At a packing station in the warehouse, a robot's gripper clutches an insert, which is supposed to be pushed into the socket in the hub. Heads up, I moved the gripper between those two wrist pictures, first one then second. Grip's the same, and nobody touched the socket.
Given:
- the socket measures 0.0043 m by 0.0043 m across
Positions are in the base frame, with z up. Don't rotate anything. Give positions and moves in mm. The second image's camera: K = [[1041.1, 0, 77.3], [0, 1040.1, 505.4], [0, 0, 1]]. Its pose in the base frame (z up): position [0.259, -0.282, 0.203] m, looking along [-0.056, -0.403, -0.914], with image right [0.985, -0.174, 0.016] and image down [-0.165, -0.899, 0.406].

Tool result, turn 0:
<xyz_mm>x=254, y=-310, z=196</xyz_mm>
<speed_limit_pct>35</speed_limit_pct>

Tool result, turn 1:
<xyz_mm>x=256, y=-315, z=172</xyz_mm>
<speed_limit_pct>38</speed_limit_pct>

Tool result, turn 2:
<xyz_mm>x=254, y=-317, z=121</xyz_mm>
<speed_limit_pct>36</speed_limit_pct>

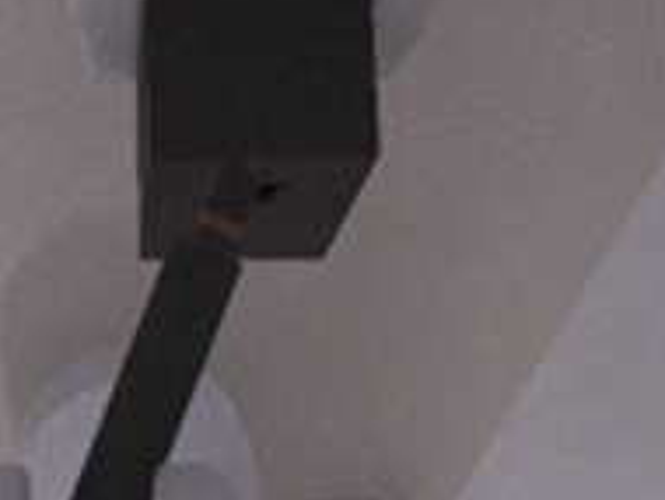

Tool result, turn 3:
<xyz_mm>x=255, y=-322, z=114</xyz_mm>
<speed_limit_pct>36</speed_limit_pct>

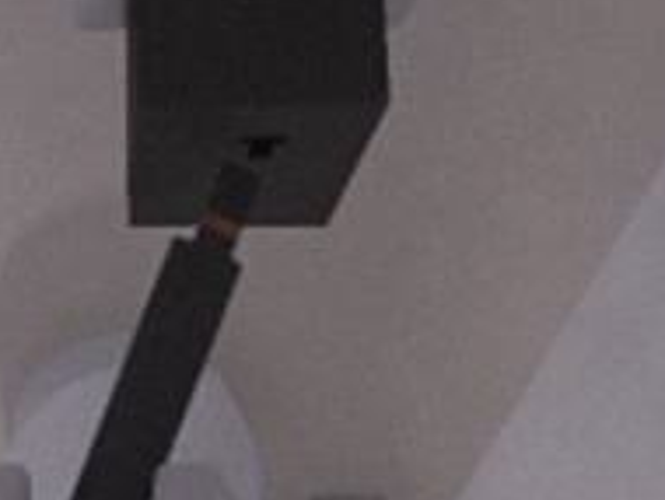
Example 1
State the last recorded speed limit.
36%

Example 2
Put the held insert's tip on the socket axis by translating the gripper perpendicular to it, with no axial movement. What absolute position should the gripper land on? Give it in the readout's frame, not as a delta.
x=257, y=-322, z=114

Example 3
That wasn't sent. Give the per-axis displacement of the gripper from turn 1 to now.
x=-1, y=-7, z=-58
